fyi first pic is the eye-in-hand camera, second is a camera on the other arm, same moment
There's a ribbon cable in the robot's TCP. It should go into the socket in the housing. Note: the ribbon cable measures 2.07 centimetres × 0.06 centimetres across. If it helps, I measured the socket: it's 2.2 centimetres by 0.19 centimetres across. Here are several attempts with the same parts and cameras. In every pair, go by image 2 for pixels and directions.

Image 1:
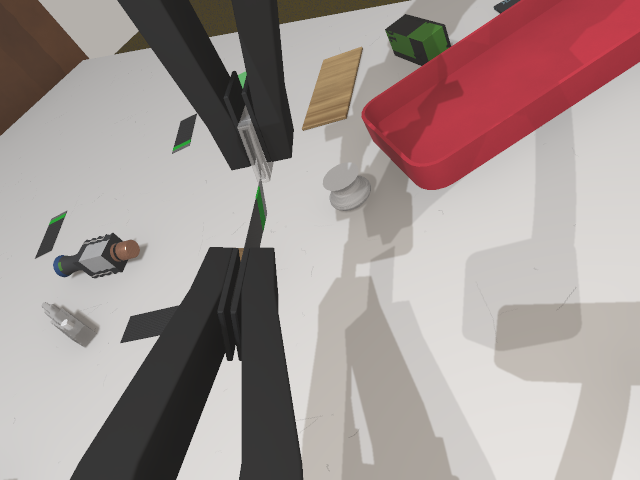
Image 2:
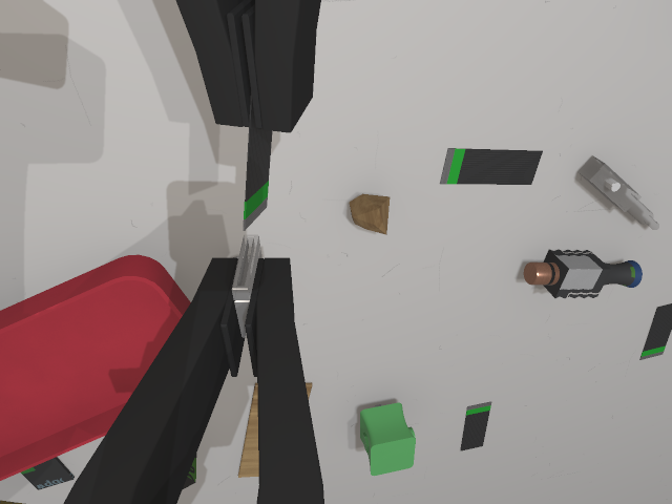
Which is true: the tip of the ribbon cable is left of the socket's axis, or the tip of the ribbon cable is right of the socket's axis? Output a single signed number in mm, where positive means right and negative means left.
5
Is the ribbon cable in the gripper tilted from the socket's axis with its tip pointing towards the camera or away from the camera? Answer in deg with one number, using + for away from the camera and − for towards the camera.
-12
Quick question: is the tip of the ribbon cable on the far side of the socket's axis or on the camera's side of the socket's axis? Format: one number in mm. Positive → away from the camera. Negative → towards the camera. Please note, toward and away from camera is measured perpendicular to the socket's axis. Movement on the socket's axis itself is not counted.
16
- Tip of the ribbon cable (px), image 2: (255, 218)
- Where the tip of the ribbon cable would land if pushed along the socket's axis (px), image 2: (256, 225)

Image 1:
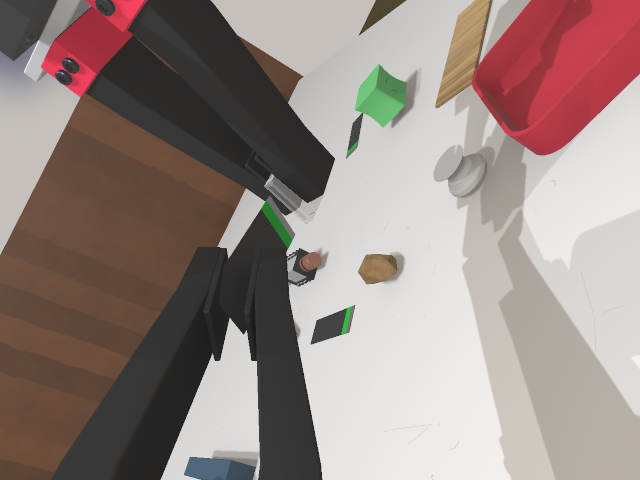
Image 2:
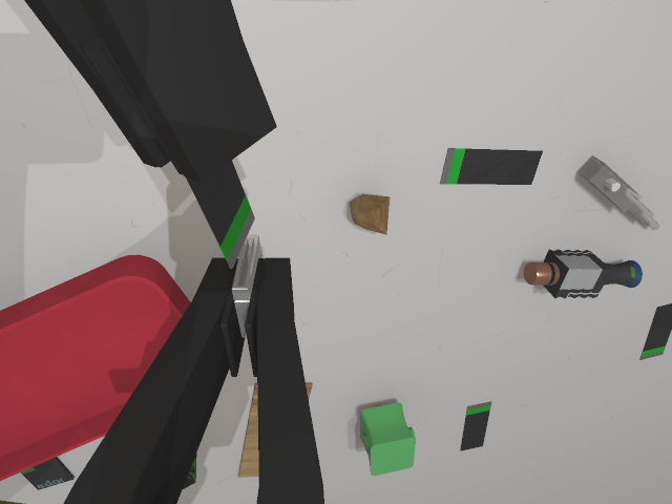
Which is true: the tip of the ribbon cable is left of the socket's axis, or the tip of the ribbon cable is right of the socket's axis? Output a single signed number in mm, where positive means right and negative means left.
0
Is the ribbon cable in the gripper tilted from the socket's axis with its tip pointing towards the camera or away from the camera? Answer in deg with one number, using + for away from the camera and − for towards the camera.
4
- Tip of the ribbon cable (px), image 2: (243, 242)
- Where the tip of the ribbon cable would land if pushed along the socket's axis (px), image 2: (246, 259)

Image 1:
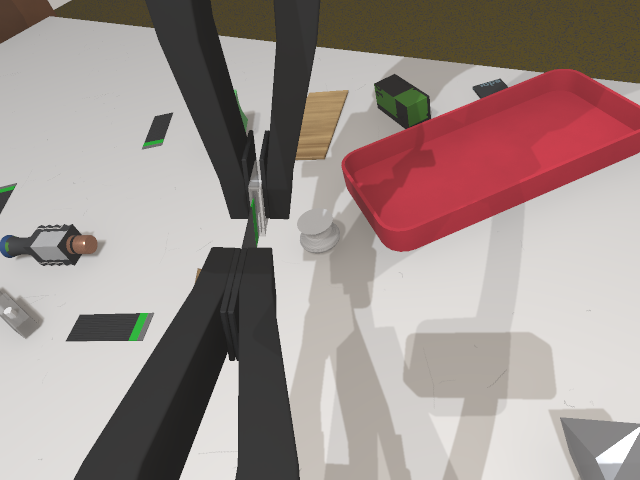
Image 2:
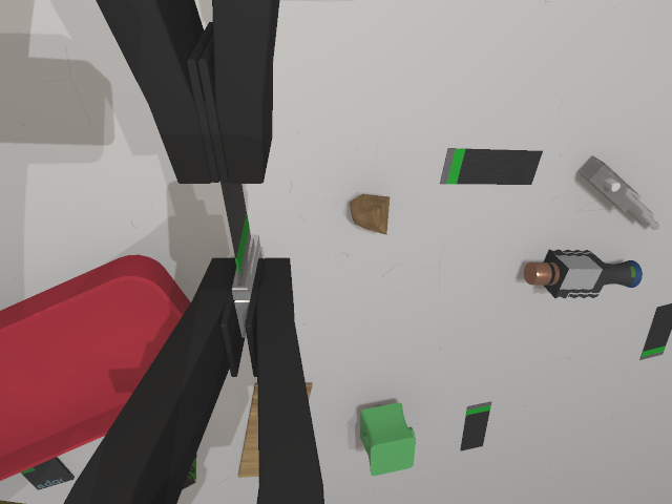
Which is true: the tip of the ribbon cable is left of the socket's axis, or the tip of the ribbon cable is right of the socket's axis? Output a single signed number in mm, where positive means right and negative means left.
0
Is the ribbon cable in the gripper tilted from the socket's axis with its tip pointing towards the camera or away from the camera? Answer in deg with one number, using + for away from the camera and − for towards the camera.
0
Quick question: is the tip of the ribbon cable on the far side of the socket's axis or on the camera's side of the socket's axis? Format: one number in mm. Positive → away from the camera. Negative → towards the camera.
0
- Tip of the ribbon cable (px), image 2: (245, 258)
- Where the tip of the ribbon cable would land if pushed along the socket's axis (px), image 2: (245, 259)
